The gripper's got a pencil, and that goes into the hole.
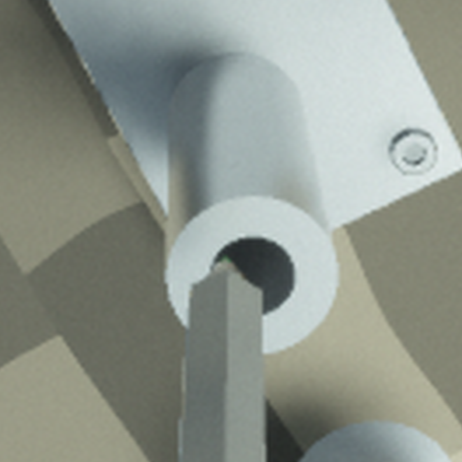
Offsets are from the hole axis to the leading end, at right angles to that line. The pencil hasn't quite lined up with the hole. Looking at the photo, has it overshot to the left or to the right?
It has overshot to the left.
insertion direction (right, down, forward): [-0.02, -0.34, 0.94]
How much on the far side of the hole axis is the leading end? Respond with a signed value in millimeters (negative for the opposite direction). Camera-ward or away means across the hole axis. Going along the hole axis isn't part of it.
-4
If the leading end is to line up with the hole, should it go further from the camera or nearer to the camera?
further
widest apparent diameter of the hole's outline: 87 px
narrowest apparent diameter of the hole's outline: 80 px
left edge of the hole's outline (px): [209, 280]
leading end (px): [225, 261]
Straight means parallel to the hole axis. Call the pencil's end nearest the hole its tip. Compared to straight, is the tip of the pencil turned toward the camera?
Yes
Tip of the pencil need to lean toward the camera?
No
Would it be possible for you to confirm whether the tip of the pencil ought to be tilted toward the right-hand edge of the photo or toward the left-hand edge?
It ought to be tilted toward the left-hand edge.
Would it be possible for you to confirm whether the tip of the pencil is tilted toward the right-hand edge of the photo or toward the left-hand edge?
It is tilted toward the right-hand edge.
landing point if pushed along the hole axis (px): [224, 245]
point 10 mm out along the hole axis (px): [256, 315]
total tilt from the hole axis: 4 degrees
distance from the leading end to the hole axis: 5 mm
